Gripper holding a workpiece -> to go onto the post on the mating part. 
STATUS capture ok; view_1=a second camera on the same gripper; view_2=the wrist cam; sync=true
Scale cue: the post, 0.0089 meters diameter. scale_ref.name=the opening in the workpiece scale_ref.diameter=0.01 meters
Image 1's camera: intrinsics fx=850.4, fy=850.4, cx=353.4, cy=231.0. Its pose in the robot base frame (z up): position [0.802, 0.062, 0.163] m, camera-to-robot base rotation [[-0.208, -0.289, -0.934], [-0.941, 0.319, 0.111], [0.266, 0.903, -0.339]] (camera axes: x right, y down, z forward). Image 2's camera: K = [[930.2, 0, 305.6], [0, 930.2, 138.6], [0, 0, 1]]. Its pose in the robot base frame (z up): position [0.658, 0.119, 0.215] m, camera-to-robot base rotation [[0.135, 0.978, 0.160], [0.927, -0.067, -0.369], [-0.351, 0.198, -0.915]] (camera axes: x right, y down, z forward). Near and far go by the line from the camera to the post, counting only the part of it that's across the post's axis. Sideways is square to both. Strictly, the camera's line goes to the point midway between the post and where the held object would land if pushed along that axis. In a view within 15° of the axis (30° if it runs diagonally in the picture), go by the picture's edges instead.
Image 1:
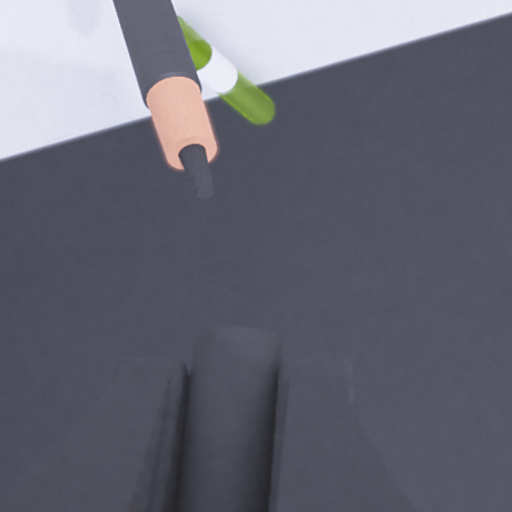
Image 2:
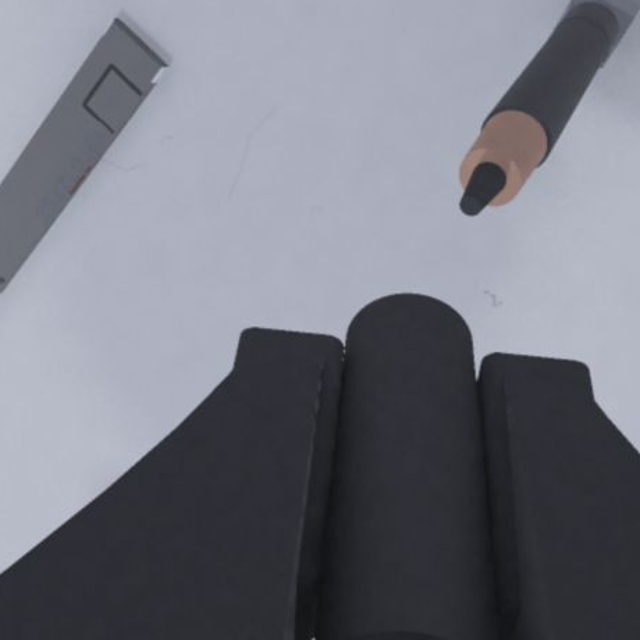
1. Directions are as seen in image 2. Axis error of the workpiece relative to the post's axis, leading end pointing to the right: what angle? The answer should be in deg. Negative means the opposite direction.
-19
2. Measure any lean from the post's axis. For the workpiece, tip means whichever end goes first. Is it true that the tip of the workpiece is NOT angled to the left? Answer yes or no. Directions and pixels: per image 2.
no
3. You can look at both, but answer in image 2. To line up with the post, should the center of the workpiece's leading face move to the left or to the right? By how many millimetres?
2.4 mm left
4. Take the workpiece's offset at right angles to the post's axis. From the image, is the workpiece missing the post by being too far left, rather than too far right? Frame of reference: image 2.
No
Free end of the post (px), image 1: [205, 193]
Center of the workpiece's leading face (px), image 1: [238, 345]
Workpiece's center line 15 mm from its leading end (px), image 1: [229, 453]
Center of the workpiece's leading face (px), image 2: [408, 343]
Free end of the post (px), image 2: [470, 206]
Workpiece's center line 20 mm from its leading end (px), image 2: [407, 511]
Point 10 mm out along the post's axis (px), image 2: [443, 245]
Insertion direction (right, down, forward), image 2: [0.44, -0.37, 0.82]
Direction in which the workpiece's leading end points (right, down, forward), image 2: [0.10, -0.44, 0.89]
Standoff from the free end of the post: 26.7 mm
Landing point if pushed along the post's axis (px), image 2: [486, 219]
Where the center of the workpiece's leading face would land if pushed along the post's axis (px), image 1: [190, 193]
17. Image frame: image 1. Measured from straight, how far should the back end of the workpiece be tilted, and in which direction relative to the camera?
2°, away from the camera
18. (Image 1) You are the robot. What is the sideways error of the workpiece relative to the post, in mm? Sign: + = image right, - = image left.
-2.1 mm
